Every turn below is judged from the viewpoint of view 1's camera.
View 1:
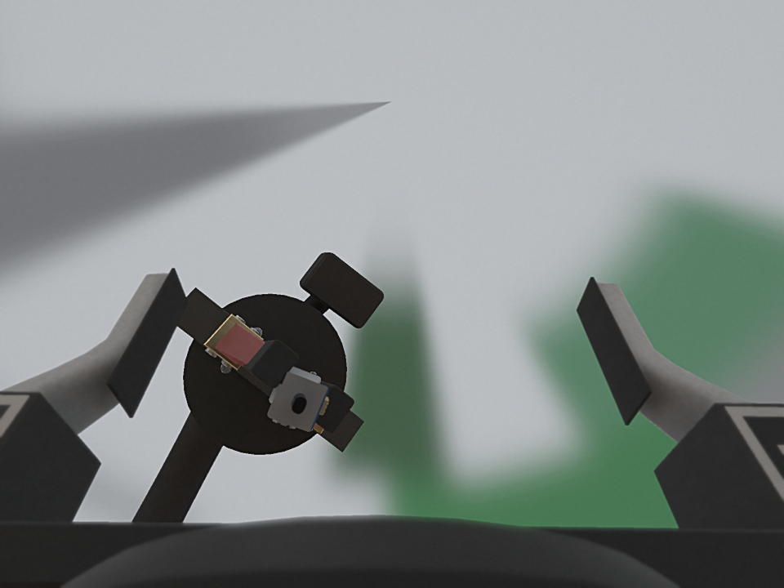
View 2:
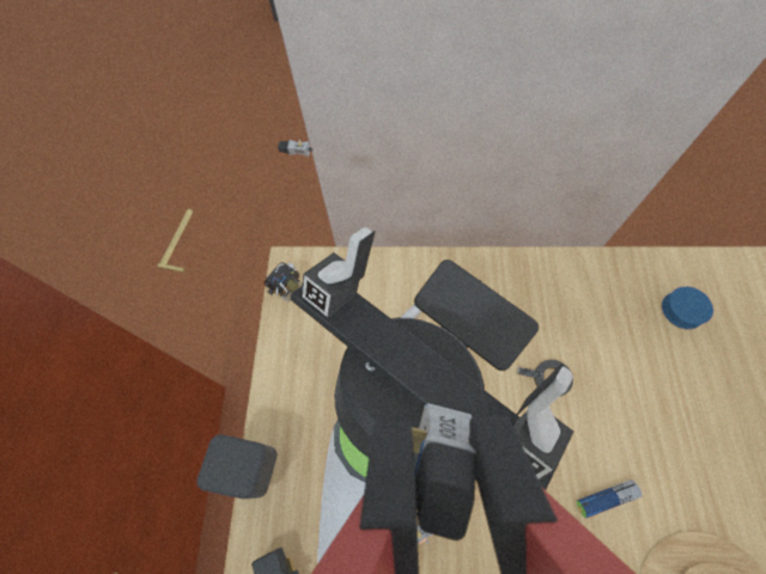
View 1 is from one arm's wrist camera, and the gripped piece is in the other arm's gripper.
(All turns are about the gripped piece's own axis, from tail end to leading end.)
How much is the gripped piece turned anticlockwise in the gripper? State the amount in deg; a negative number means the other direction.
17.1
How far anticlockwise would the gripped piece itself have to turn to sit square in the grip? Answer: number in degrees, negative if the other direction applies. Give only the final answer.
-17.1
